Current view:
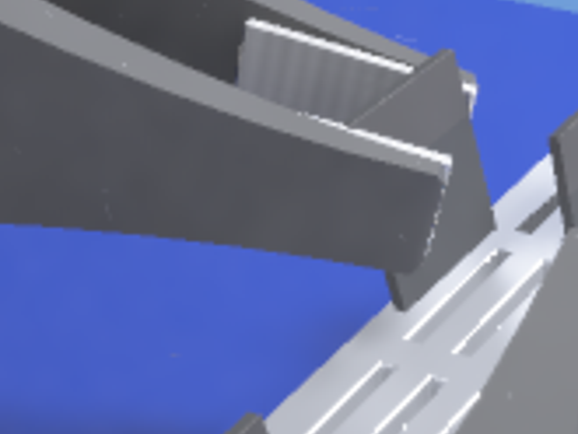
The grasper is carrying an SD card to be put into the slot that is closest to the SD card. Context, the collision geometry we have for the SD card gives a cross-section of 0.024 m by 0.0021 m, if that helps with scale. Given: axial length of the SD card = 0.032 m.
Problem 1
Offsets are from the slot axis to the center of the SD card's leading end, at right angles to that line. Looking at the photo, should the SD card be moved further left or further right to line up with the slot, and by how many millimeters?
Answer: Further right, 0.9 mm

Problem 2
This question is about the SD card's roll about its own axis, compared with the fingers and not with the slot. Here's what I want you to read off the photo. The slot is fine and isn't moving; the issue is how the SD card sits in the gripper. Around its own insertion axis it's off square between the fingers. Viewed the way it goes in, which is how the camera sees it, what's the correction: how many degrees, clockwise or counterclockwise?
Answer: 27.7 degrees counterclockwise

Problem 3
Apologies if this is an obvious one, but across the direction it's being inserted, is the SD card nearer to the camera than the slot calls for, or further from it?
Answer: further
